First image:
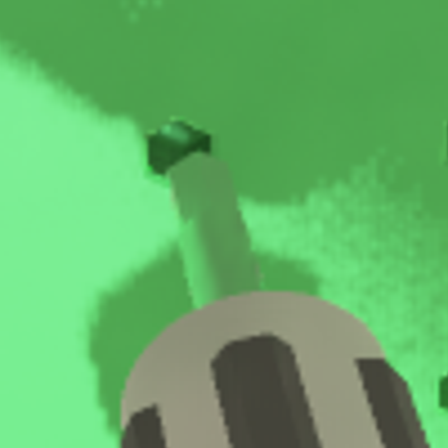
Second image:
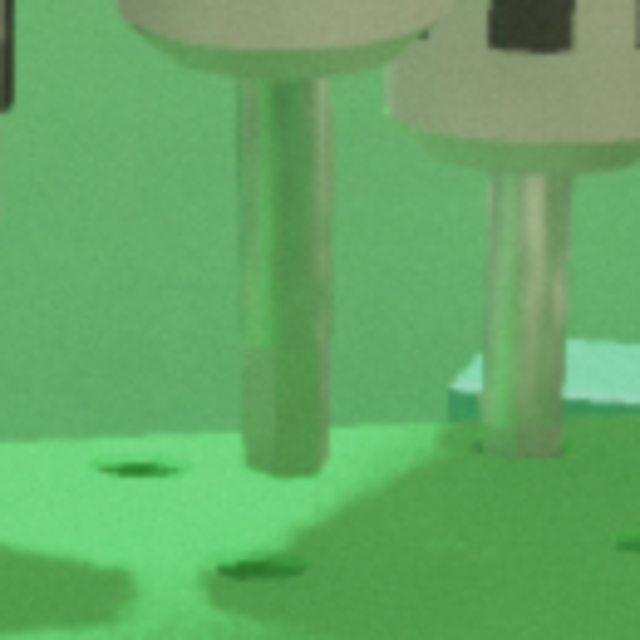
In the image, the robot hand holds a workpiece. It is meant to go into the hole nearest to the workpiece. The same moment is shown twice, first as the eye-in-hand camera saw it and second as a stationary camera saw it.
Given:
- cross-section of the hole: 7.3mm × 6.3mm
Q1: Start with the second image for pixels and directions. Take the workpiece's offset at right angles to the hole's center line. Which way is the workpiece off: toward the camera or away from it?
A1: Toward the camera, 1 mm.
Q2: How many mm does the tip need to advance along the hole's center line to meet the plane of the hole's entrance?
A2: 8 mm
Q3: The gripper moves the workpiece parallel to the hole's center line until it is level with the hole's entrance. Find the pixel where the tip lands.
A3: [284, 569]
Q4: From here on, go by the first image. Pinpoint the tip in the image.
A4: [198, 177]
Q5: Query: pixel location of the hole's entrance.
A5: [179, 155]
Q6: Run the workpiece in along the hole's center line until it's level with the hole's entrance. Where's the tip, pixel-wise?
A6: [195, 139]
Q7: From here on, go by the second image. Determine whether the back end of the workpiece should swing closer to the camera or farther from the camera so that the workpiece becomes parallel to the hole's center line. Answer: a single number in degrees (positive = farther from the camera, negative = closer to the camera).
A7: 7
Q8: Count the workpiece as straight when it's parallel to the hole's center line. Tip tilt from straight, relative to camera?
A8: 7° away from the camera.
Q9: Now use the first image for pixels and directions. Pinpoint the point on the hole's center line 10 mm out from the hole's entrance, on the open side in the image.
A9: [182, 207]
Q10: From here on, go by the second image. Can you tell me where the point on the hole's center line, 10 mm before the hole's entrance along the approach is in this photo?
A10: [258, 427]
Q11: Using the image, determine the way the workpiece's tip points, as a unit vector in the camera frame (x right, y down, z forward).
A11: [-0.01, 0.94, 0.33]
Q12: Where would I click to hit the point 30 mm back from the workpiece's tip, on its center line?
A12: [283, 58]
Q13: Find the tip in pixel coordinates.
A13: [287, 466]
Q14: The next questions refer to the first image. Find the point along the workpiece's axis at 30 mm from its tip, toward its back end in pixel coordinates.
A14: [249, 373]
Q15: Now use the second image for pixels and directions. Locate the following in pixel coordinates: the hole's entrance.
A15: [254, 564]
